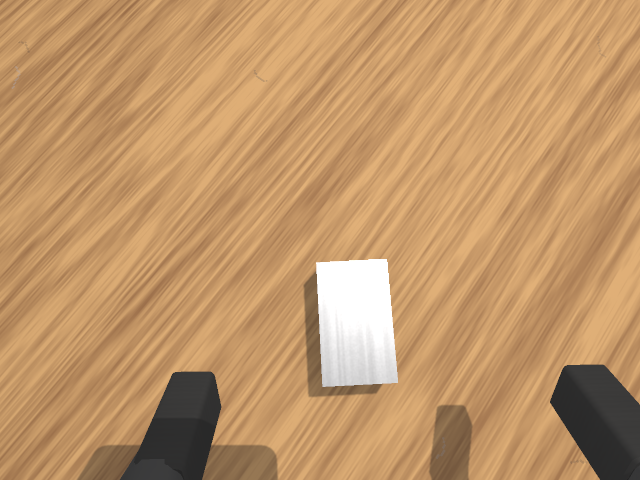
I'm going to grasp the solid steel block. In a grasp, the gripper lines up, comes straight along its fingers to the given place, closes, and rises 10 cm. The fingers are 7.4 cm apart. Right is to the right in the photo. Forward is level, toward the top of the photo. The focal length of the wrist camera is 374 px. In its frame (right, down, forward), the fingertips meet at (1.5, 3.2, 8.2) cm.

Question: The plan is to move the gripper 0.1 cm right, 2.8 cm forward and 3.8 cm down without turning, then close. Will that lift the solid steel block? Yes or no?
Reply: Yes
